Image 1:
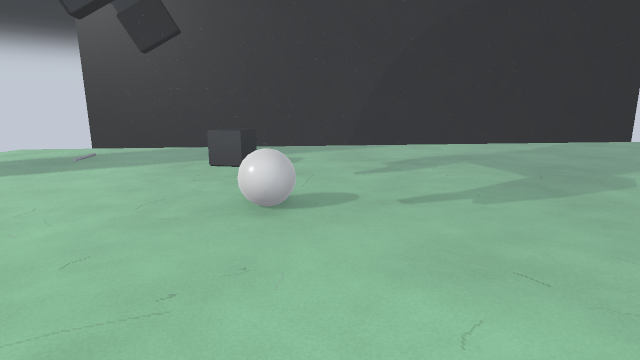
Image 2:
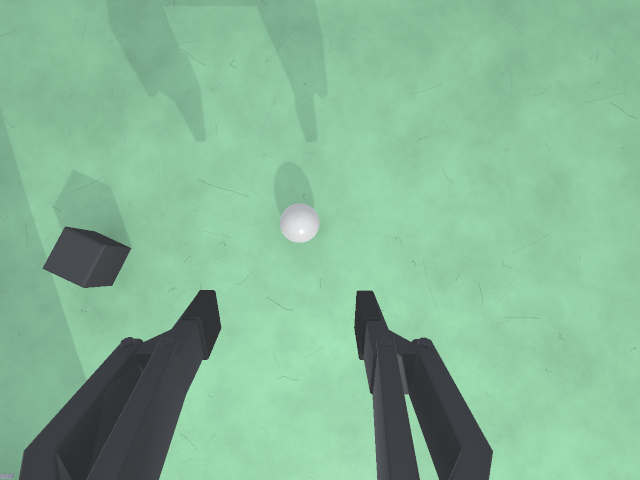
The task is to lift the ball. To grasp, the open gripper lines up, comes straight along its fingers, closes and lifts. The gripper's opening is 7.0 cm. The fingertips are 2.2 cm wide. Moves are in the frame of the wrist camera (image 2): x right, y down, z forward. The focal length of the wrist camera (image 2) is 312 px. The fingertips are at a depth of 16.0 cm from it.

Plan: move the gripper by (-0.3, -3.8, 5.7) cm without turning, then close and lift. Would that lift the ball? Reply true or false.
false

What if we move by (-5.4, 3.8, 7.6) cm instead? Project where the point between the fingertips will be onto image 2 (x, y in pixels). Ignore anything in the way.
(226, 337)

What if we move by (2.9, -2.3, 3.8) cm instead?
(339, 260)

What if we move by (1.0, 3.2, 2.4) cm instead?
(308, 354)

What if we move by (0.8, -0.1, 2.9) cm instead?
(304, 297)

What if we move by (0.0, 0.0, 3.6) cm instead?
(293, 297)

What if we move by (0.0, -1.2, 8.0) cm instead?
(298, 271)

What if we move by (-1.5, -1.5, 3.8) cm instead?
(269, 272)

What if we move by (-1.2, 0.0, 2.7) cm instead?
(272, 299)
